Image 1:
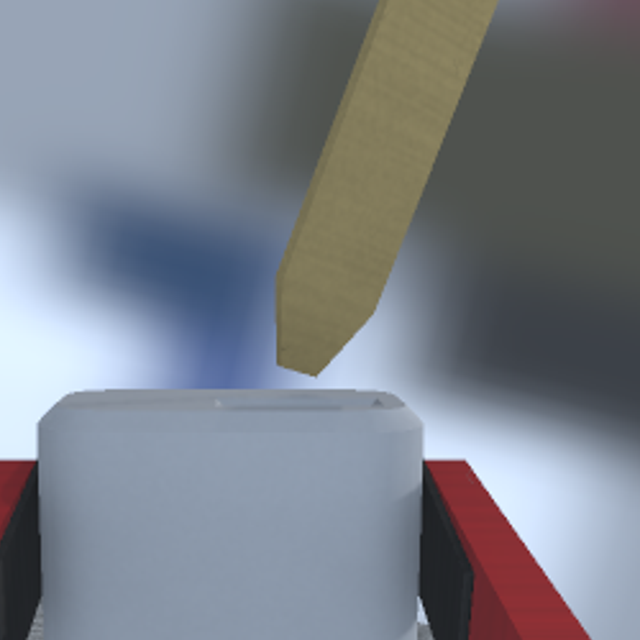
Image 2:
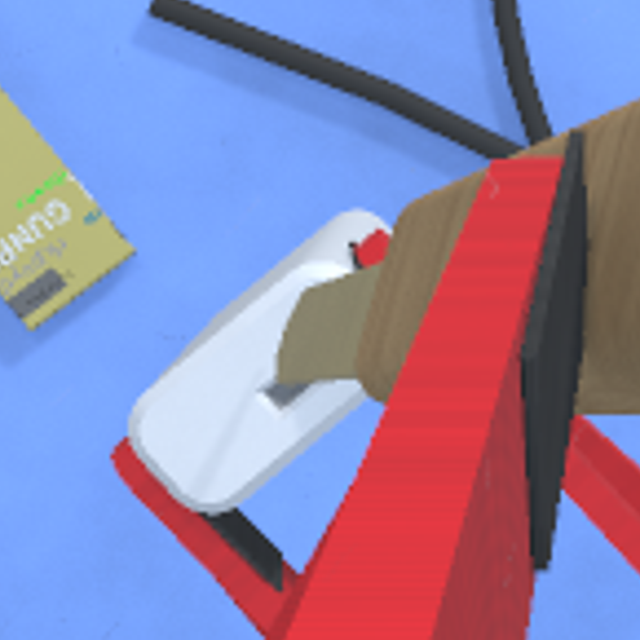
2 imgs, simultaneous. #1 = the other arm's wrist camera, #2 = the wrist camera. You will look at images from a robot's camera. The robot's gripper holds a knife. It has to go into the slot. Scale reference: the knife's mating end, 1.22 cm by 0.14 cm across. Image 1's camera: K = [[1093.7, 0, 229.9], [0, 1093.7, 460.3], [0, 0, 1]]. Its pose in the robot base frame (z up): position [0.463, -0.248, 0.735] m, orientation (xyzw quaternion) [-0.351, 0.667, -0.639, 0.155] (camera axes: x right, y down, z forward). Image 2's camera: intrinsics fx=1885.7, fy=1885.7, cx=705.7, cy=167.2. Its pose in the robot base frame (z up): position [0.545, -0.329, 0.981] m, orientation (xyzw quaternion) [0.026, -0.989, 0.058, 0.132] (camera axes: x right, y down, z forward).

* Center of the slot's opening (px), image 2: (312,369)
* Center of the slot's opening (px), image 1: (298,401)
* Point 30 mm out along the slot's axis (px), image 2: (287,418)
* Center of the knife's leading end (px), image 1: (296,371)
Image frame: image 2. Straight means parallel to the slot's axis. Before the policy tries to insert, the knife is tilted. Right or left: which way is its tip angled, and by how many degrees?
Left, 17 degrees
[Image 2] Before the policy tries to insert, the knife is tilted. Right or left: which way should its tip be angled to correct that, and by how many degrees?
Right, 17 degrees
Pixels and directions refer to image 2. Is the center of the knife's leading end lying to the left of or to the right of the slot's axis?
Left
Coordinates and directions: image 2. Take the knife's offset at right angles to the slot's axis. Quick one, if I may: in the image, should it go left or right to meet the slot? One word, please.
right
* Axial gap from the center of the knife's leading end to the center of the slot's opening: 2.4 mm
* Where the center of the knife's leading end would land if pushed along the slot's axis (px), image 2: (286,336)
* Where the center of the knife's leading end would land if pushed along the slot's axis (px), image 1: (296,394)
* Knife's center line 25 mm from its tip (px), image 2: (322,330)
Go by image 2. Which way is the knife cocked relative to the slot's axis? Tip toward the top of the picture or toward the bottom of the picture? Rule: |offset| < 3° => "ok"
Down
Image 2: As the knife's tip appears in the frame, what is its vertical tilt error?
Tip tilted down
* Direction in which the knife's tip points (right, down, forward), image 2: [-0.39, 0.13, 0.91]
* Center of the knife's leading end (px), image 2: (284,339)
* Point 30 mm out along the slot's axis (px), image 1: (301,76)
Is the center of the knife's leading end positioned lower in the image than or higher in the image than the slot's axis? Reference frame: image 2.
Higher
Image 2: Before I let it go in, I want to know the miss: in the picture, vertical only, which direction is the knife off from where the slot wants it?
Up
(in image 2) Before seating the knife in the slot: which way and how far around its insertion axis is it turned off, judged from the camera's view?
counterclockwise 32°
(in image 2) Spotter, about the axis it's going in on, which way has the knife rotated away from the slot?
Counterclockwise
